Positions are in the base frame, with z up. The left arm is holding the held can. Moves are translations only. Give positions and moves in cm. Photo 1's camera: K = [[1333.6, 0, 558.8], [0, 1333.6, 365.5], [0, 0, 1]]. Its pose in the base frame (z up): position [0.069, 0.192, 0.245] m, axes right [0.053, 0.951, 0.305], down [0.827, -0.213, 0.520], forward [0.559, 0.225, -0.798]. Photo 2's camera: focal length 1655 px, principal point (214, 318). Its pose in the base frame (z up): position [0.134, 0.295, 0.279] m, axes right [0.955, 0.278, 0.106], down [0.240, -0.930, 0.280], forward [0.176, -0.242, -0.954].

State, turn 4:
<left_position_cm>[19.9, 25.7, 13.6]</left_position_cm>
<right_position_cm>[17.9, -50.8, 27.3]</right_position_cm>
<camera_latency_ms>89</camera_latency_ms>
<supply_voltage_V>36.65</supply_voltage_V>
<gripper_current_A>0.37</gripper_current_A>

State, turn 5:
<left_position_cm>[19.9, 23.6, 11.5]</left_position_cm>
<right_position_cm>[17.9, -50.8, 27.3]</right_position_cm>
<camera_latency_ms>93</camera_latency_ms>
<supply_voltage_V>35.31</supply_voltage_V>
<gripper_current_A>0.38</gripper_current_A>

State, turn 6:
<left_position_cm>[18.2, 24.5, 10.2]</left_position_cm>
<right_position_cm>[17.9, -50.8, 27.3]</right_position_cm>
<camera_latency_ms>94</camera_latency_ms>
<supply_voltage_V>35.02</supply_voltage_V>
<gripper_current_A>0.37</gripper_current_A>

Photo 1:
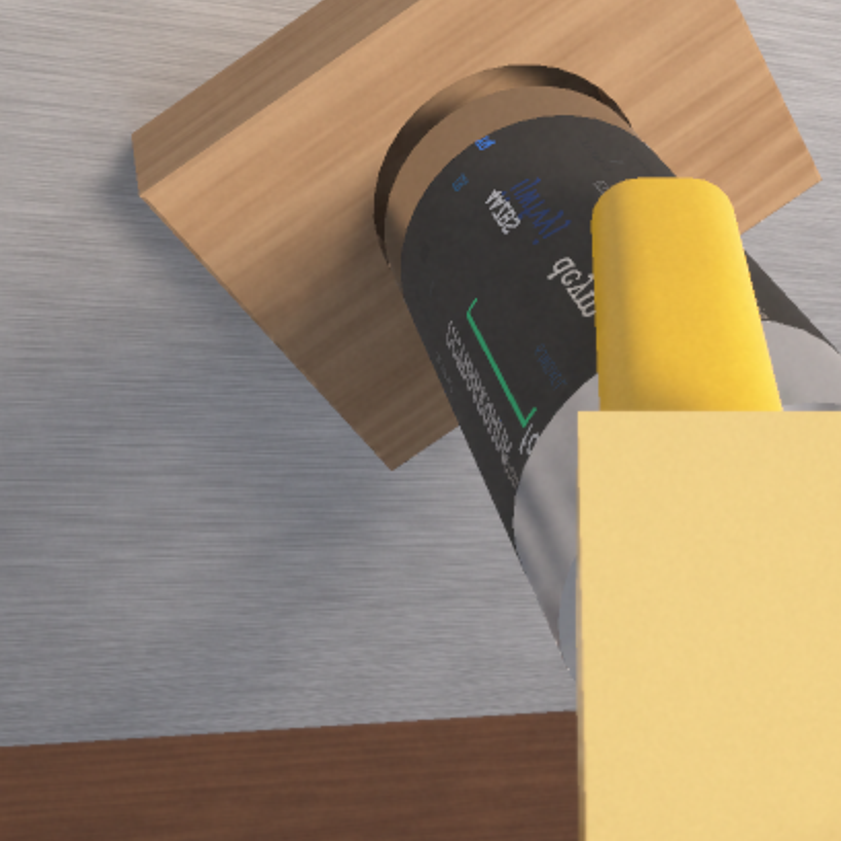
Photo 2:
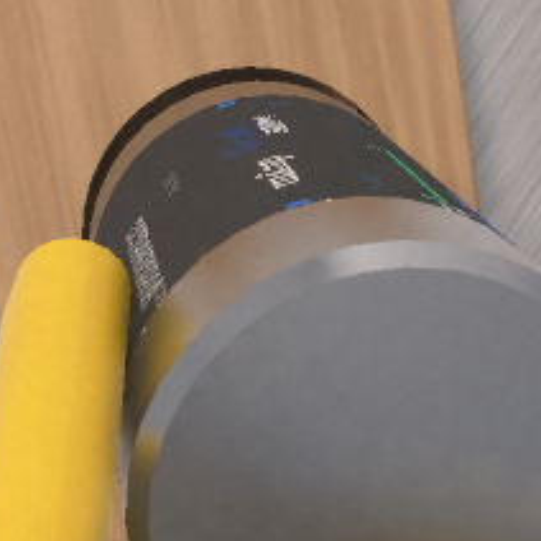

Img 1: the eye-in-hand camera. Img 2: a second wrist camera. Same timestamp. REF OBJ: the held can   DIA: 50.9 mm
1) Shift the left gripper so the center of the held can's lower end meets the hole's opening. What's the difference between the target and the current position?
[0.0, 0.0, -0.6]
